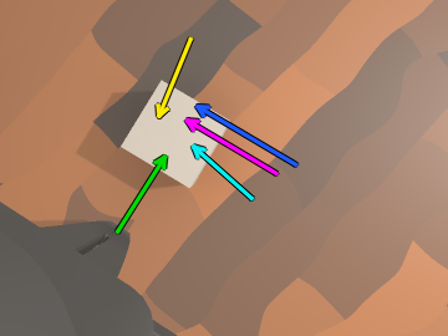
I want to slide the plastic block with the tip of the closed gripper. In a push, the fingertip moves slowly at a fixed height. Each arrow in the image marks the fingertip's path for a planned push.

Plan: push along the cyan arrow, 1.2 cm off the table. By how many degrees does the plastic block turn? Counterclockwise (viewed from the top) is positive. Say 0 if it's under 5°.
0
